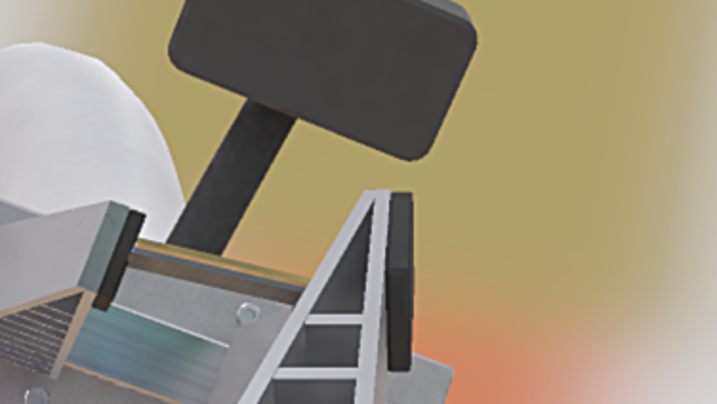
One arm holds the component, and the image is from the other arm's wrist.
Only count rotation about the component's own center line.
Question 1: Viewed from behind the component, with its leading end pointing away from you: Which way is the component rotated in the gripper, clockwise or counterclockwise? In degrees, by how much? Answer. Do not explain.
clockwise, 7 deg
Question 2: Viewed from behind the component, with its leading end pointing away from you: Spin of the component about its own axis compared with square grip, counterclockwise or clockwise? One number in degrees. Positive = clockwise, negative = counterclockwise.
7
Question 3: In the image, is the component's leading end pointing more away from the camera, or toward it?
toward
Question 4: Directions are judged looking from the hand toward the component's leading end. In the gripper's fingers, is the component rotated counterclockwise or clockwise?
clockwise
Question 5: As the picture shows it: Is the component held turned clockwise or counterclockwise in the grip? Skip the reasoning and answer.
counterclockwise
